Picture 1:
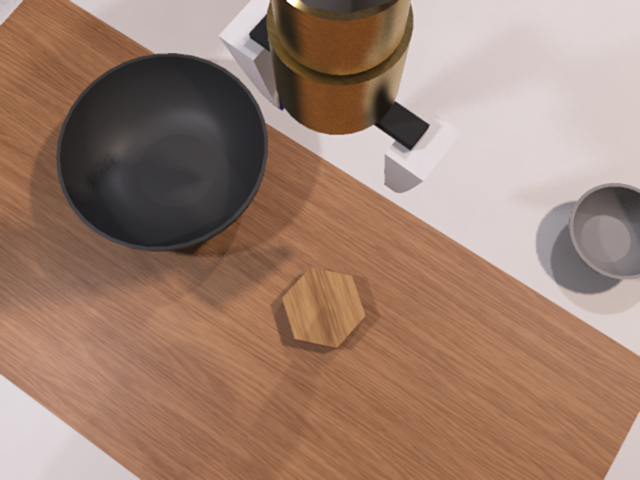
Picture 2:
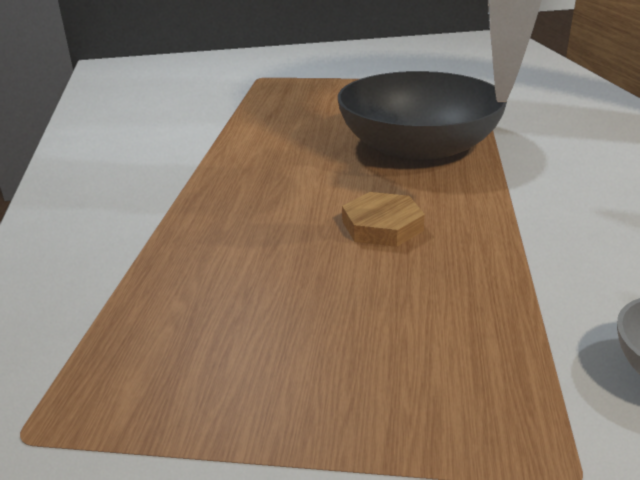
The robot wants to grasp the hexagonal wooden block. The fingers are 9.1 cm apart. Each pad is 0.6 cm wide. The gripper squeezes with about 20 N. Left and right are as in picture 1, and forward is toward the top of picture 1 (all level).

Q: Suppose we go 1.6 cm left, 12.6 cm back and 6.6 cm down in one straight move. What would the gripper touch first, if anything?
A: Nothing
